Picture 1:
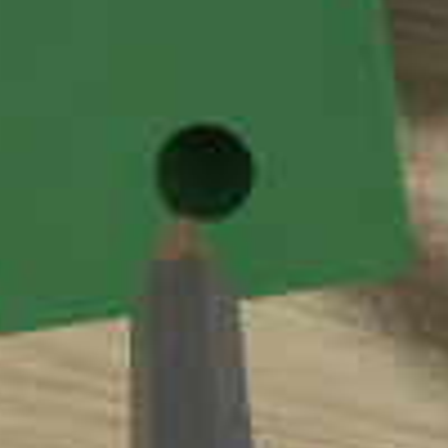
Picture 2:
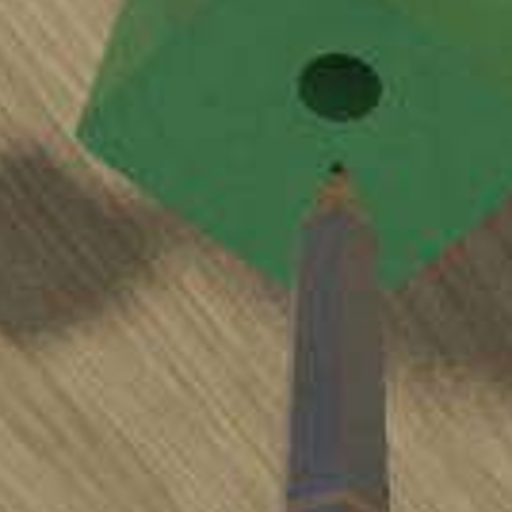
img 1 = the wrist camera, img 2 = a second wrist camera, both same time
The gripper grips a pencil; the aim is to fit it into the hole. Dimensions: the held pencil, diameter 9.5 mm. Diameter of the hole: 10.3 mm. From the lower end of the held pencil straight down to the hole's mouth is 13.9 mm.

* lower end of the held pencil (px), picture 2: [337, 164]
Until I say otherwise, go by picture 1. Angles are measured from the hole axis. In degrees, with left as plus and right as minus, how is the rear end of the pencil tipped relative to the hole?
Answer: -6°
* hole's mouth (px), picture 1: [204, 173]
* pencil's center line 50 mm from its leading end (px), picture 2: [334, 416]
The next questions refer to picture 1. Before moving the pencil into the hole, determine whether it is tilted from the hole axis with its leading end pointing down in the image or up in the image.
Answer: up
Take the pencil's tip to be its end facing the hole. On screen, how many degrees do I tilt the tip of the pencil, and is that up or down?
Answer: 12°, down
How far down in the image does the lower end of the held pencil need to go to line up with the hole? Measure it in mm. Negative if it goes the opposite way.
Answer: 0
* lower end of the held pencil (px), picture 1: [179, 206]
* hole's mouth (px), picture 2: [339, 88]
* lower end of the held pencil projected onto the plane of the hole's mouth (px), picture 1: [192, 175]
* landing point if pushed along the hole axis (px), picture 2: [347, 94]
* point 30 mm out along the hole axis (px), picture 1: [175, 248]
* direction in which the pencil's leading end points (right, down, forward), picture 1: [-0.07, -0.51, 0.85]
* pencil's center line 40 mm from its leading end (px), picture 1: [190, 426]
